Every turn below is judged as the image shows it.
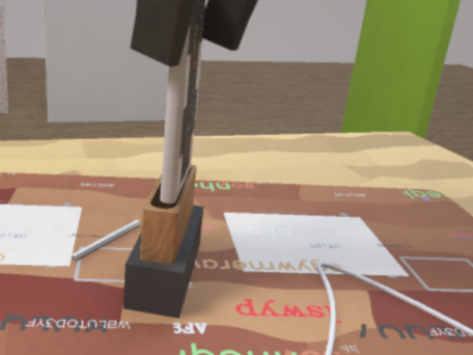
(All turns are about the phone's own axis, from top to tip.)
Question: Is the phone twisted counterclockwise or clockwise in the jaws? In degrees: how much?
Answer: 20° counterclockwise
